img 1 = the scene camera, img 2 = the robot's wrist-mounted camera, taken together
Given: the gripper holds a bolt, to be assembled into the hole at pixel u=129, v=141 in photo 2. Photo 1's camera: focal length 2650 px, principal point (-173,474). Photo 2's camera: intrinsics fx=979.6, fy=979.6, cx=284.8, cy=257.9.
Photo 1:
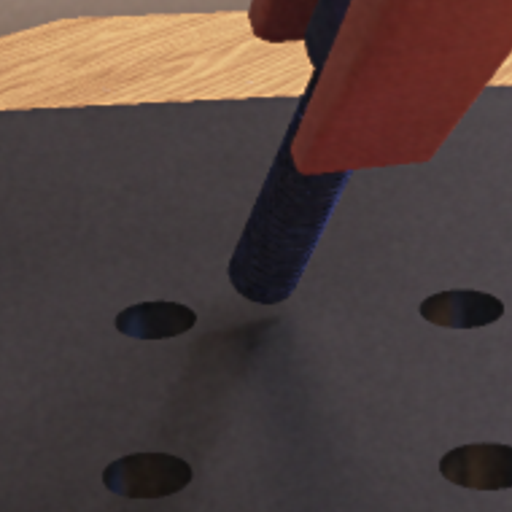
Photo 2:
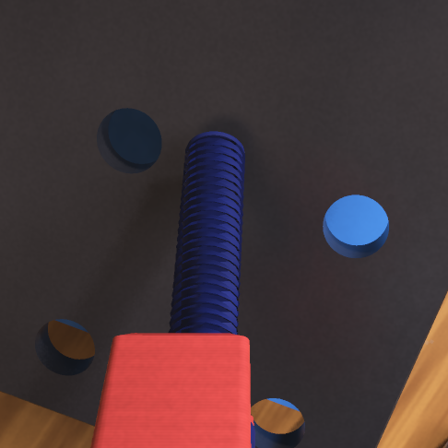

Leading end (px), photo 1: (262,275)
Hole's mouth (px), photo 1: (155,320)
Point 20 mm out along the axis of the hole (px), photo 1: (148,188)
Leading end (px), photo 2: (215,151)
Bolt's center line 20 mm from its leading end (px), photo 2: (209,245)
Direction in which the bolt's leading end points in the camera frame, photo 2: [0.00, -0.79, 0.62]
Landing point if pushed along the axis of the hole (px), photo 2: (219,146)
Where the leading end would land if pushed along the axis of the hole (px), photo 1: (262,300)
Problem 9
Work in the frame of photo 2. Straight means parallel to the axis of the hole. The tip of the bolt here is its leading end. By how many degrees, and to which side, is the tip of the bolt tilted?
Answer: 4.4° to the left
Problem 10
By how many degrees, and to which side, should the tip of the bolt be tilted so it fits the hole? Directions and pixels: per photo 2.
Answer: 4.4° to the right
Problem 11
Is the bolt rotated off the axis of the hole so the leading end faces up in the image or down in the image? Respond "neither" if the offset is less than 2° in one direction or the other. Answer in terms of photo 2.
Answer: Up
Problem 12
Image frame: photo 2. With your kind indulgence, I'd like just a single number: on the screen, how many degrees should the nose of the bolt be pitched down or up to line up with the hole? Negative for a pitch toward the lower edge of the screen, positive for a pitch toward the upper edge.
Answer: -33.3°
